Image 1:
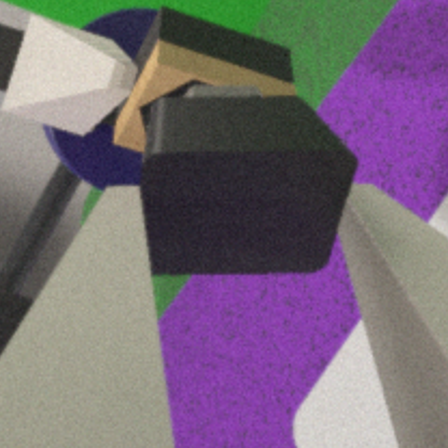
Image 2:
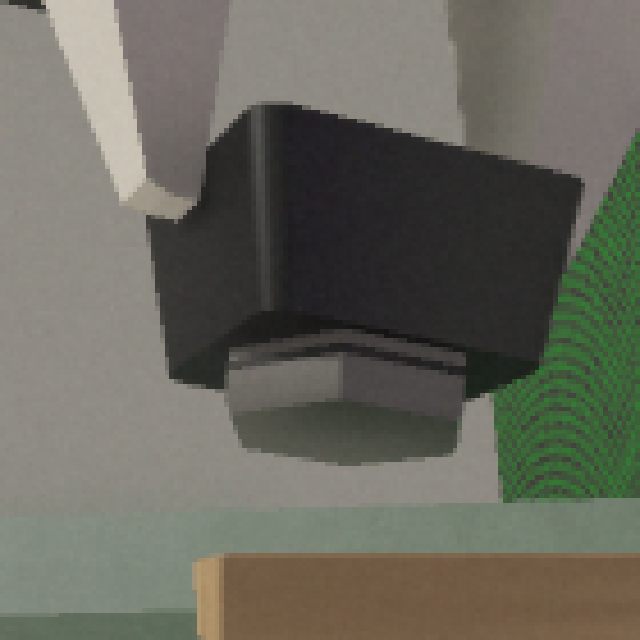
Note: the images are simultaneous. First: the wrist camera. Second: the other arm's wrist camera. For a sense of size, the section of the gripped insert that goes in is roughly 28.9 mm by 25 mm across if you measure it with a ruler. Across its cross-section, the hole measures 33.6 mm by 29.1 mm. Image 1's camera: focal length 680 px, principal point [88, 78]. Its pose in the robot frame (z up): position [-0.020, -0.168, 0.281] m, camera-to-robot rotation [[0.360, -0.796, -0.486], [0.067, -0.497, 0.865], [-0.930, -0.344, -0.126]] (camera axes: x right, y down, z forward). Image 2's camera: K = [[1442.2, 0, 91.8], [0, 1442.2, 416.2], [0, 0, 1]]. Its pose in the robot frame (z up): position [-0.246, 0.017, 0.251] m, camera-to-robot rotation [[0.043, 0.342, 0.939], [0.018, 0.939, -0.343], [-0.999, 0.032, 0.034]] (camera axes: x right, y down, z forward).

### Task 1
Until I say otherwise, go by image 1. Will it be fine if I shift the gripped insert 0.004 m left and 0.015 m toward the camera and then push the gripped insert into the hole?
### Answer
Not yet. That move goes the wrong way. Tilt the gripped insert's tail end 8° left and 7° away from the camera, pivoting on its leading end. Twist it 18° clockwise, as seen from its tail end. Move the gripped insert 0.004 m left and 0.015 m away from the camera. Then slide it straight in.
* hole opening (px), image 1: [201, 127]
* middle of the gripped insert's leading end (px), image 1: [217, 126]
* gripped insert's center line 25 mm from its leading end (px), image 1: [237, 206]
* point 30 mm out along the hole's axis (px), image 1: [200, 223]
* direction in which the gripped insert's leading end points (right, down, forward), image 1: [-0.01, -0.59, 0.81]
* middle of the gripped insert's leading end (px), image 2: [344, 435]
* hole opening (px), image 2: [397, 556]
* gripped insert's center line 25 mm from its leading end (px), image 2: [352, 226]
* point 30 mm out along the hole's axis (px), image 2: [390, 258]
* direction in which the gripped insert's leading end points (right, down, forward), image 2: [-0.09, 0.96, -0.27]
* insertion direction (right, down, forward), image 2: [0.00, 0.99, -0.11]
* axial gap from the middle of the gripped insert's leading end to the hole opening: 0.014 m
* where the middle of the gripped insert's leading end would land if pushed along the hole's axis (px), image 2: [346, 558]
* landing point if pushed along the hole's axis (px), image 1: [217, 86]

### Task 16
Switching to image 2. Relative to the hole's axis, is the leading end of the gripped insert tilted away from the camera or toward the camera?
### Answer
toward

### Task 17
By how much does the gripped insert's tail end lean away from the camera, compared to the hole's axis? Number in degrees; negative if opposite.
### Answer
10
